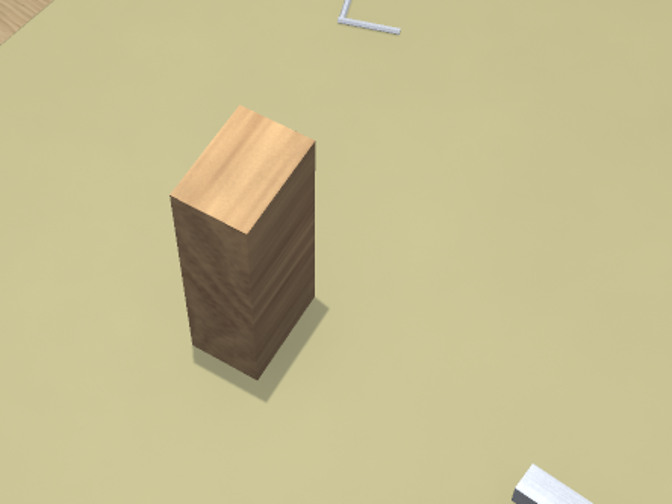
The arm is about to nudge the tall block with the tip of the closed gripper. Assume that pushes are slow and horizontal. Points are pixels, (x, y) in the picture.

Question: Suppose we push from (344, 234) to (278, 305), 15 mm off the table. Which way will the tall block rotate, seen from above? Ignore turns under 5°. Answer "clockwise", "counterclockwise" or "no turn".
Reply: clockwise
